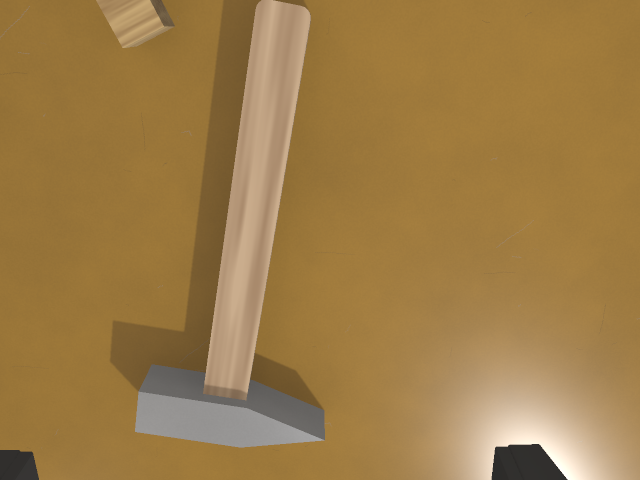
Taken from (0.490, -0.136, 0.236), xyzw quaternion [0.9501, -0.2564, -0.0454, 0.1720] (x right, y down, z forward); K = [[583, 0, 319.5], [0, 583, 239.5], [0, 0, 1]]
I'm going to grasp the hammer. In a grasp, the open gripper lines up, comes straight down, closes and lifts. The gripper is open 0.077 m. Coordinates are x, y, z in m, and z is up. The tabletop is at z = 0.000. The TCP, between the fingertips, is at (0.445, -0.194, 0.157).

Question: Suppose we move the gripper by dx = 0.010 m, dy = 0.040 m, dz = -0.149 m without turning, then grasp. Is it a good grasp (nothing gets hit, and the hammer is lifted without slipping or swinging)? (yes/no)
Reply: no

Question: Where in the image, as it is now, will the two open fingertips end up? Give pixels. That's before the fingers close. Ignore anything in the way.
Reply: (166, 113) and (365, 111)

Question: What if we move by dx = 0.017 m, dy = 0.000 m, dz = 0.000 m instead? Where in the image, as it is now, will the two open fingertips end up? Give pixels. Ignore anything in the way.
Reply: (122, 435) and (587, 430)

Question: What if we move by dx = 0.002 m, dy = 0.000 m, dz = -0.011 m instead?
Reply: (75, 431) and (486, 427)
